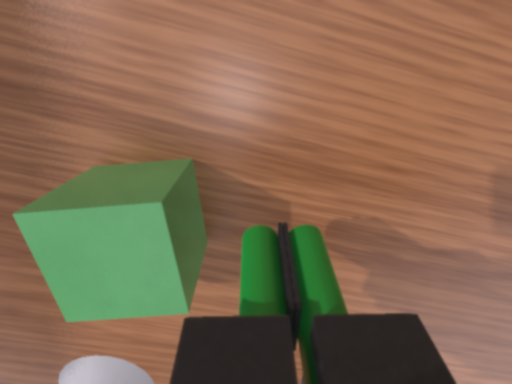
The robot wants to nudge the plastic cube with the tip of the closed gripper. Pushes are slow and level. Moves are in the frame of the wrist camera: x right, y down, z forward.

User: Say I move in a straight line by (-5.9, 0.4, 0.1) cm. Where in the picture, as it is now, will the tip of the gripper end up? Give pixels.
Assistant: (124, 254)

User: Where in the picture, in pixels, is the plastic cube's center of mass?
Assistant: (135, 231)

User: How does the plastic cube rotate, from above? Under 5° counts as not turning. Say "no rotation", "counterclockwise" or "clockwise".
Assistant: no rotation
